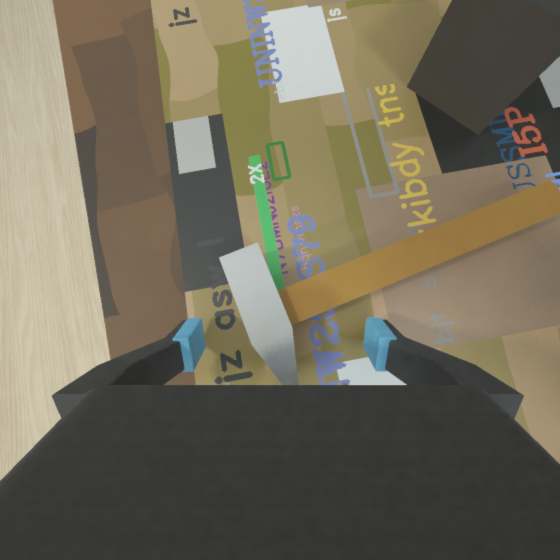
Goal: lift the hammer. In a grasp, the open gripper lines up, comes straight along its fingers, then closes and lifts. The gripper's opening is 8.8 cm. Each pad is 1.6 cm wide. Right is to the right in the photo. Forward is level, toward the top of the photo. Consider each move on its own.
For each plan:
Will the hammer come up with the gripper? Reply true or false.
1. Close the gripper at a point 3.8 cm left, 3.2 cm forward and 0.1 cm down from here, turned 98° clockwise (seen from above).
false
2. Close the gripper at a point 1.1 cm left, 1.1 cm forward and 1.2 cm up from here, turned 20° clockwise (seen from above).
false
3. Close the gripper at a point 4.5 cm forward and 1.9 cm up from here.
false
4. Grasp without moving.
true
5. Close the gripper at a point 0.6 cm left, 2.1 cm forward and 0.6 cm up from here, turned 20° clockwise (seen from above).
false
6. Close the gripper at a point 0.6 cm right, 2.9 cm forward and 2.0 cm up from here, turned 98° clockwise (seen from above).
false
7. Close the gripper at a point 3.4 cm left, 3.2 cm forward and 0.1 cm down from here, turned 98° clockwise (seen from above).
false
